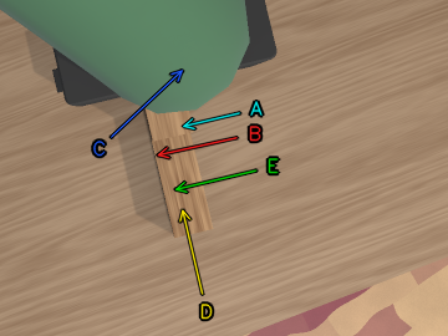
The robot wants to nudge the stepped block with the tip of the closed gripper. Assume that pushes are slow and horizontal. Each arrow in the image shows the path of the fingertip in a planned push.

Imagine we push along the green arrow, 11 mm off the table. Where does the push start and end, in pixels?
From (256, 170) to (176, 189)

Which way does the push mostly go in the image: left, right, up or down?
left

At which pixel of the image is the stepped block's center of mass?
(173, 145)

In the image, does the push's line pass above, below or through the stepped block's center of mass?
Below it

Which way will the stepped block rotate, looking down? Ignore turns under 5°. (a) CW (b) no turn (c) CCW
a
